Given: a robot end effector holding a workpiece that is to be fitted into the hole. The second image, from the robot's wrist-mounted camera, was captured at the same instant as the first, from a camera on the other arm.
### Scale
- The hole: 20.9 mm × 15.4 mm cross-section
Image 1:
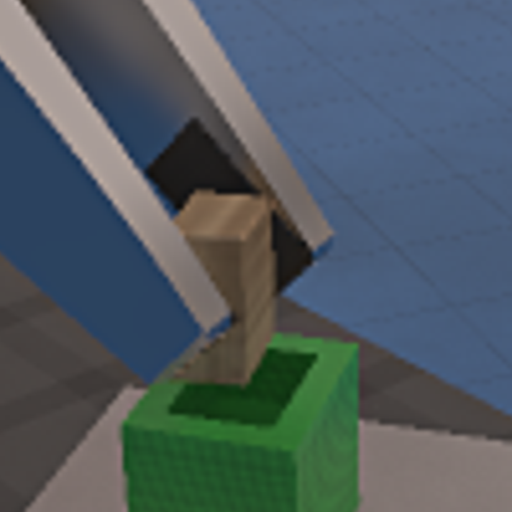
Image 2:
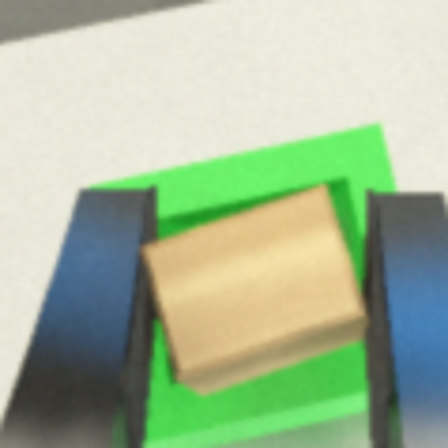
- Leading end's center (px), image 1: (220, 360)
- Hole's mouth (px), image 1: (243, 382)
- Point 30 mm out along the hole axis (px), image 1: (235, 182)
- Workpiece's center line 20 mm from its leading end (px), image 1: (218, 223)
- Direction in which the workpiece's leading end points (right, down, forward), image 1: [0.01, 0.91, 0.42]
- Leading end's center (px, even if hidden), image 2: (270, 307)
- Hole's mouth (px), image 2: (261, 278)
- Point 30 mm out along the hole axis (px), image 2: (262, 226)
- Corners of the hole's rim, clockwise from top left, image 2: (140, 221), (347, 176), (384, 336), (169, 385)
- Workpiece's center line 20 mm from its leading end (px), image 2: (253, 281)
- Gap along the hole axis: 3.2 mm
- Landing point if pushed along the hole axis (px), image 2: (269, 311)
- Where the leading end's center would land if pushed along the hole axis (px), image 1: (221, 380)
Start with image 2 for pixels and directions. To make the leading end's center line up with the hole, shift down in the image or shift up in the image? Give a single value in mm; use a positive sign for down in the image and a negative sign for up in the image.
-3.1
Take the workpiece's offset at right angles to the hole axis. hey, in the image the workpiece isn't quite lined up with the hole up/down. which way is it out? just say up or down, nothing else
down
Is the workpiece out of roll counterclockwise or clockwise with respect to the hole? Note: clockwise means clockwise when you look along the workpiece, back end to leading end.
Counterclockwise
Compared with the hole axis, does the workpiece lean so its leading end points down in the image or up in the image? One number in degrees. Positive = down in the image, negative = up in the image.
-1
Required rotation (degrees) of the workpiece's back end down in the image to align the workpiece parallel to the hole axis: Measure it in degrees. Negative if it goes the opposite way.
-1
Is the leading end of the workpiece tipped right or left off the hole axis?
Right
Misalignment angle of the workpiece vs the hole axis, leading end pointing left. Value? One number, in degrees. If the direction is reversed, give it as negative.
-5
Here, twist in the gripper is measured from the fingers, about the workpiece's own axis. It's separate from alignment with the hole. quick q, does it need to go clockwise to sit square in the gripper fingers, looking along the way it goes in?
yes
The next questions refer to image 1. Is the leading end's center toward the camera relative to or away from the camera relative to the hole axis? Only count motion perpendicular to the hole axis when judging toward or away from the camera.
Away
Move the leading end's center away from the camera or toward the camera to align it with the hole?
Toward
